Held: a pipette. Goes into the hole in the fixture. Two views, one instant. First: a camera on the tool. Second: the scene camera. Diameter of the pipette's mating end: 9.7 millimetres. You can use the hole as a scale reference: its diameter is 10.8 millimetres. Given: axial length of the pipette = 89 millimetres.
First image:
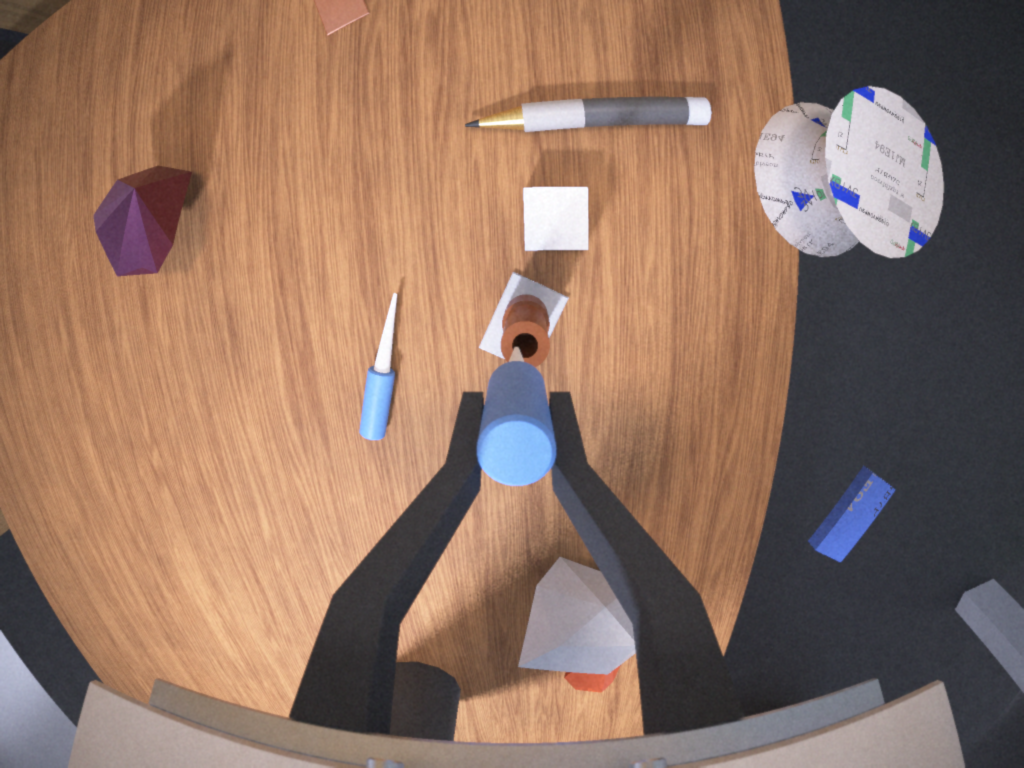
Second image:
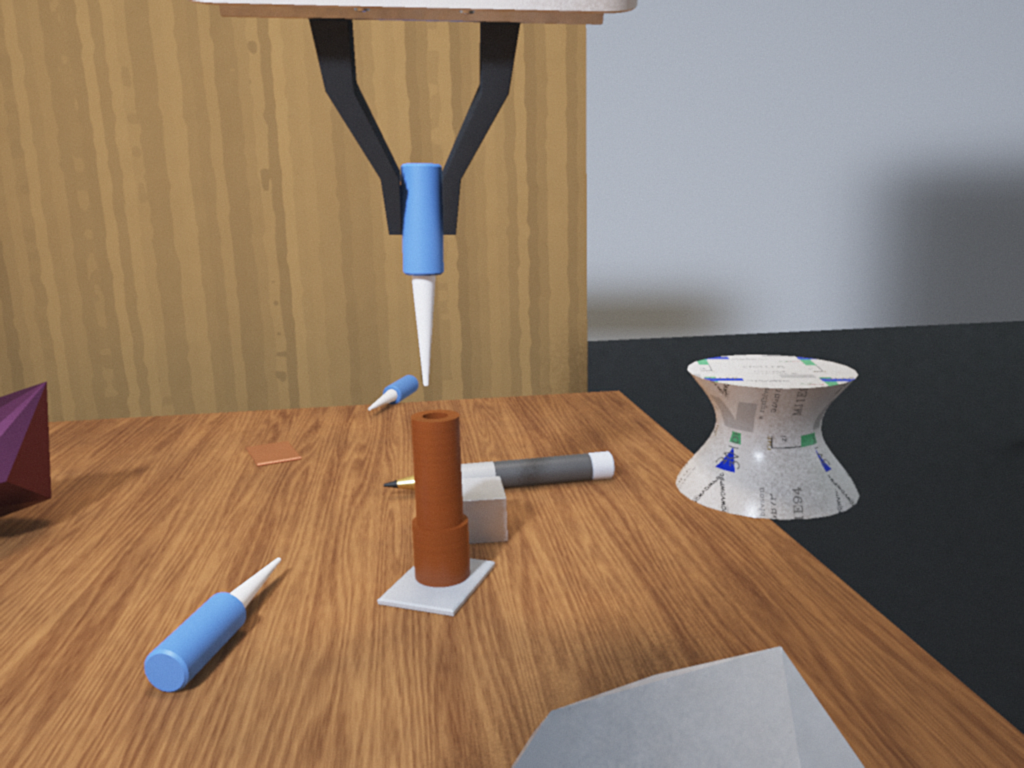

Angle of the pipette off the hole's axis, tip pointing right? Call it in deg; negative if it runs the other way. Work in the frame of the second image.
-1.5
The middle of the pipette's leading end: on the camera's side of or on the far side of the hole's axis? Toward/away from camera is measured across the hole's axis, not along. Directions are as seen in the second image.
Far side
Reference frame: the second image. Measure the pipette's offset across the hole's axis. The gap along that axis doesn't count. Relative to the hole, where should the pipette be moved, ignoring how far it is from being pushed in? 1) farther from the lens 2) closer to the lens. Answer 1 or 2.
2
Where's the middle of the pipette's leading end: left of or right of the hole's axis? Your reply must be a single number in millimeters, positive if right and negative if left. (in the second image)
-3.1
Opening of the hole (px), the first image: (525, 345)
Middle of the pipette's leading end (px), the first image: (516, 349)
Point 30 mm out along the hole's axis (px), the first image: (524, 365)
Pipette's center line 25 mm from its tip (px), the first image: (516, 367)
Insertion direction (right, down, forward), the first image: [0.03, -0.30, 0.95]
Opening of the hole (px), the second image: (435, 415)
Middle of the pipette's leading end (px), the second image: (426, 384)
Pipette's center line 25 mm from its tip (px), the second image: (424, 325)
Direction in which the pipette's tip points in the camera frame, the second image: [0.00, 0.98, 0.22]
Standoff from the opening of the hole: 13.1 mm
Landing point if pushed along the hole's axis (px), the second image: (427, 415)
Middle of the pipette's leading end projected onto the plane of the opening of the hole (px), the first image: (517, 341)
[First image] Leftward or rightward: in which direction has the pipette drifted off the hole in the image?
Leftward
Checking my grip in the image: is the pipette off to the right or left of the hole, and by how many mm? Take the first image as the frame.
Left, 3.2 mm
